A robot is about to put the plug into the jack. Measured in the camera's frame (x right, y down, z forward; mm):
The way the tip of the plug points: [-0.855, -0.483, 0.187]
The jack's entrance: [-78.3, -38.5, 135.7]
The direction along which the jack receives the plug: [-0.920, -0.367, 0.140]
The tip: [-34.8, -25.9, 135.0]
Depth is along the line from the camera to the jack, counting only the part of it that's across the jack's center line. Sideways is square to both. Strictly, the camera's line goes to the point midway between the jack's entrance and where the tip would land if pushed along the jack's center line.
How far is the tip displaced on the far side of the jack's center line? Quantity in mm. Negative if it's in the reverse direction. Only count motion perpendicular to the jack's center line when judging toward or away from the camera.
+5.9

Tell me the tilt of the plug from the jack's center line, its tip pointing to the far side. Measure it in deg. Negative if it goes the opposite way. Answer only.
+3.4

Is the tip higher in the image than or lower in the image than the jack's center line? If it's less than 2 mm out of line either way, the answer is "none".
higher

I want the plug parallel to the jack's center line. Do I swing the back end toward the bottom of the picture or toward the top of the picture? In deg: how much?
up, 7.3 degrees
